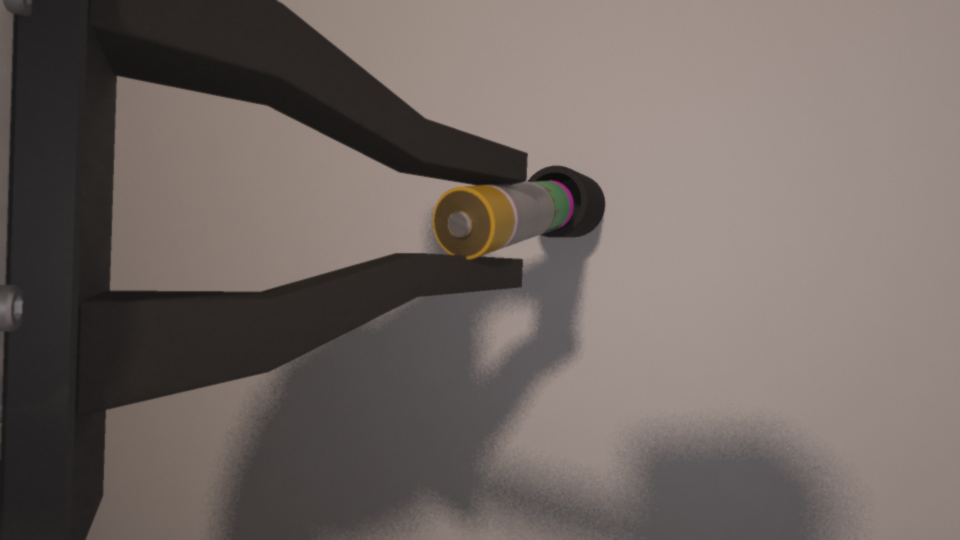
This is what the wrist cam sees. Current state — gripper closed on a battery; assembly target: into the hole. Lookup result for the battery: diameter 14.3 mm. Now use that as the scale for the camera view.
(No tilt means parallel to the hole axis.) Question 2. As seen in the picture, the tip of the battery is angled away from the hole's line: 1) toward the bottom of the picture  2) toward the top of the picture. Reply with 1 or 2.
2
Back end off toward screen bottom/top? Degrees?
Toward screen bottom, 7.6°
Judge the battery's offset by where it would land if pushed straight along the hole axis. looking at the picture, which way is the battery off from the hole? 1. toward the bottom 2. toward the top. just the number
1
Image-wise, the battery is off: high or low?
Low
